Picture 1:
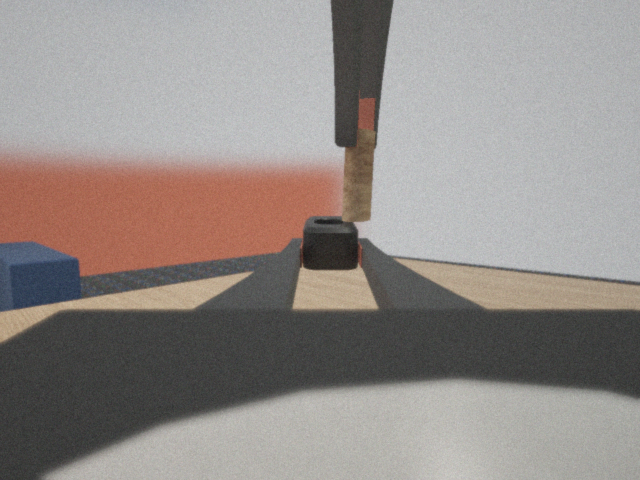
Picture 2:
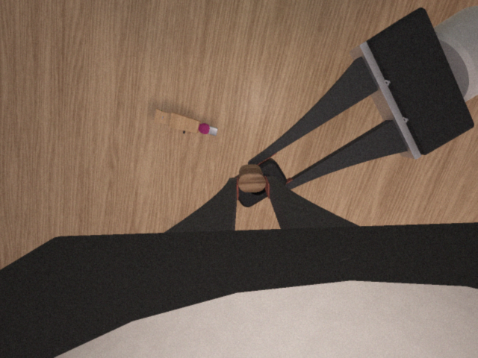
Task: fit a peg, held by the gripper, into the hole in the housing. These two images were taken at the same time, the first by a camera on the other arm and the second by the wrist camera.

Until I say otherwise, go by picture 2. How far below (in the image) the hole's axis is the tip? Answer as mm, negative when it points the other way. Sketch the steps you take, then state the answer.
Tip at [250, 171], hole at [260, 184]
Gap along the axis ≈ 0.4 mm
Pushed straight in, it lands at [250, 171]
Its miss has a component of 13.1 px up in the image
Scale that way ≈ 1.16 px/mm
Offset = 13.1 / 1.16 = 11.3 mm
Final answer: -11.3
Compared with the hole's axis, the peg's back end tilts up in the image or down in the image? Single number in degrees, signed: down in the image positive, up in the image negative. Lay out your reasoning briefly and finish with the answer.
Tip at [250, 171]
30 mm back along its center line: [251, 178]
If it were straight, that would be at [252, 179]
The difference has a component of 0.7 px up in the image
At about 1.34 px/mm, that's 0.7 / 1.34 = 0.5 mm
Its back end leans asin(0.5 / 30) = 1° that way, so its tip points down in the image
Final answer: -1
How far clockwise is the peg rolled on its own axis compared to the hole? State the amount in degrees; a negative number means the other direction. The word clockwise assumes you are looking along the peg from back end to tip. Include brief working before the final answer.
Across its tip, its midline runs from [239, 172] to [261, 171]
Matched to the hole, that would run from [240, 177] to [259, 166]
So it's rolled about 30° clockwise
Final answer: 30
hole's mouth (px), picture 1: [329, 221]
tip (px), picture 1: [356, 220]
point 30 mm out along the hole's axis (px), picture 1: [329, 162]
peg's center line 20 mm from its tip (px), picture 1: [358, 181]
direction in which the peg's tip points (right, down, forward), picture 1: [-0.03, 0.98, 0.18]
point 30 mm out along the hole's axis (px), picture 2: [264, 194]
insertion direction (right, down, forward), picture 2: [-0.02, -0.21, 0.98]
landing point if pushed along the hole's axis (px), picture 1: [356, 220]
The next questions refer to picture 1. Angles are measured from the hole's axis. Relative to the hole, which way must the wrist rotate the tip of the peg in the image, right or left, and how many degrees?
Right, 2 degrees
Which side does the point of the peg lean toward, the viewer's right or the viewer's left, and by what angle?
The viewer's left, 2°
